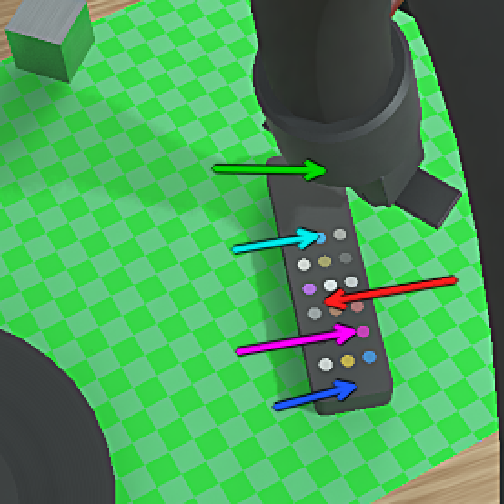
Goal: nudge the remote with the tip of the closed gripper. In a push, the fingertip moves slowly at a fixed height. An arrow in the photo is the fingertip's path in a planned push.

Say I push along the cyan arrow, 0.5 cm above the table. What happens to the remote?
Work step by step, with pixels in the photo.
The push goes from (235, 249) to (314, 236).
In the photo, it goes mostly right.
The center of mass is at (326, 275).
The push's line passes above the center of mass.
Pushing right, above the center of mass, turns it clockwise.
Answer: It slides, and turns clockwise by about 15° (seen from above).
